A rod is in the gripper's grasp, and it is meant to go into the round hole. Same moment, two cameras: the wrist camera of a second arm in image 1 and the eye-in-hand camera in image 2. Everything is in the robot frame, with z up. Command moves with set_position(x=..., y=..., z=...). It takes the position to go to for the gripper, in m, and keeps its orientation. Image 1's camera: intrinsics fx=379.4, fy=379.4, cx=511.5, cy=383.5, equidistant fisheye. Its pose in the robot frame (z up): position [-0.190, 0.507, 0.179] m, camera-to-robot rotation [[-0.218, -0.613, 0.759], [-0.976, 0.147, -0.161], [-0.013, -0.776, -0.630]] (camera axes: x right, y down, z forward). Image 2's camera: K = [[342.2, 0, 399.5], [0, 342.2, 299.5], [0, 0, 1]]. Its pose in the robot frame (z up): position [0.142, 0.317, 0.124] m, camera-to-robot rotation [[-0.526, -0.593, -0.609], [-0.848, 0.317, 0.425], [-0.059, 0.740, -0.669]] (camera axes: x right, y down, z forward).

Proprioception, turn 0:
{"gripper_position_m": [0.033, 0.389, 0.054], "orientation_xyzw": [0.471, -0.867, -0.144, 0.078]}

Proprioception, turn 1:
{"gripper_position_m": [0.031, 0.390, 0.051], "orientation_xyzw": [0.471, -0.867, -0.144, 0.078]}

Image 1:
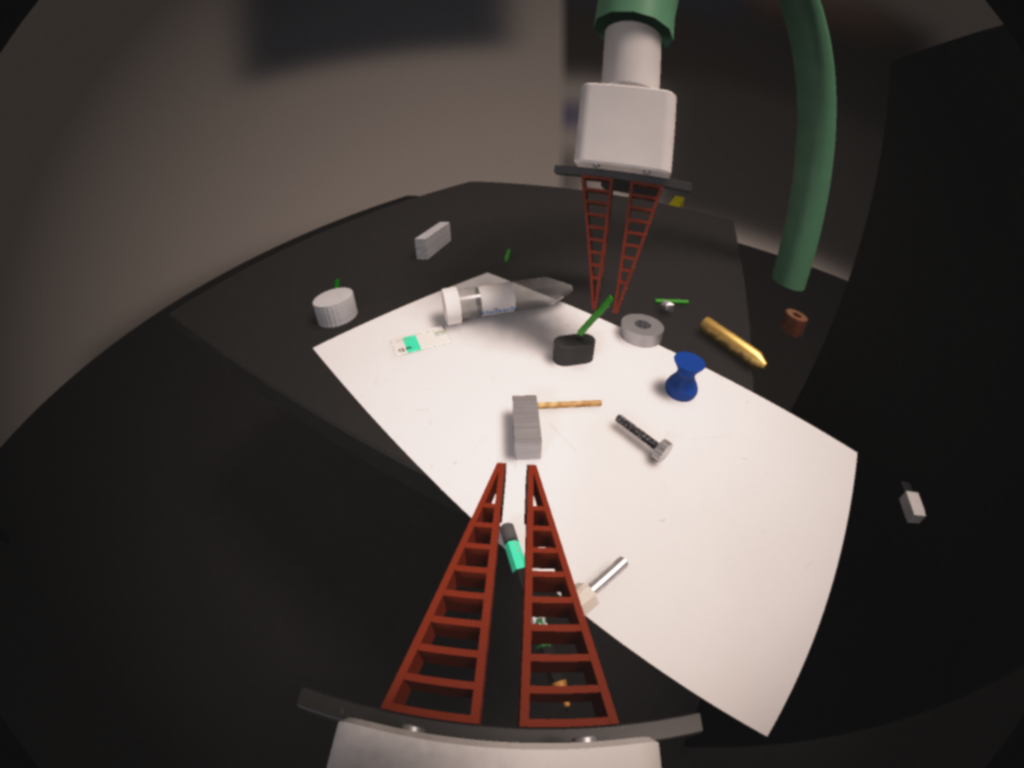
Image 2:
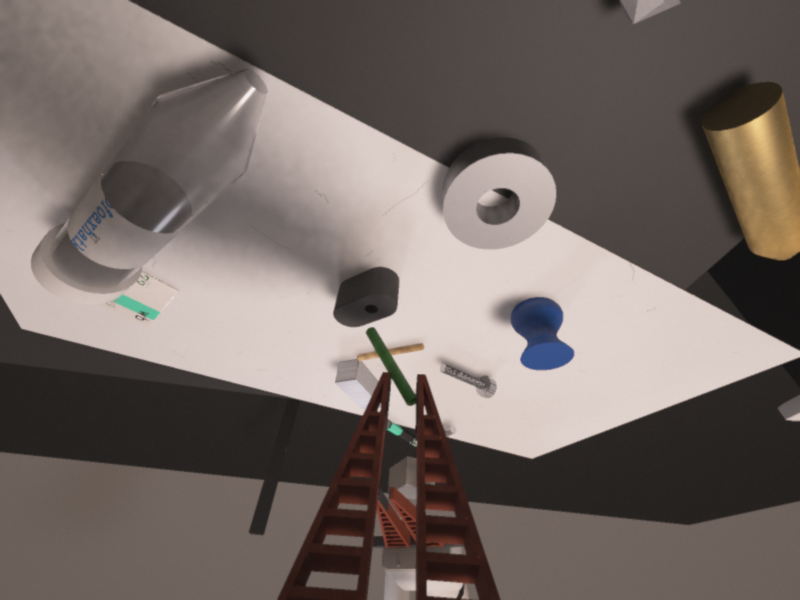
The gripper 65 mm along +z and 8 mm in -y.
set_position(x=0.031, y=0.382, z=0.116)

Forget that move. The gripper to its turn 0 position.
set_position(x=0.033, y=0.389, z=0.054)

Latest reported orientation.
[0.471, -0.867, -0.144, 0.078]
